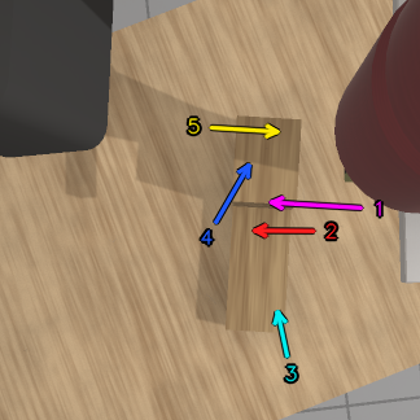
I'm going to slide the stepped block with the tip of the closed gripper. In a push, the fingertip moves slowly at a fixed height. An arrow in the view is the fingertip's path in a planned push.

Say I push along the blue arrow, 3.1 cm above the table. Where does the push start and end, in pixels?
From [216, 222] to [248, 165]

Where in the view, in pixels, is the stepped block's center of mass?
[262, 202]

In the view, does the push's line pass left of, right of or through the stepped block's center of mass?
Left of it

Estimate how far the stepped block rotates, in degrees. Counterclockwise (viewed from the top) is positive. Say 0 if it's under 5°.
-24
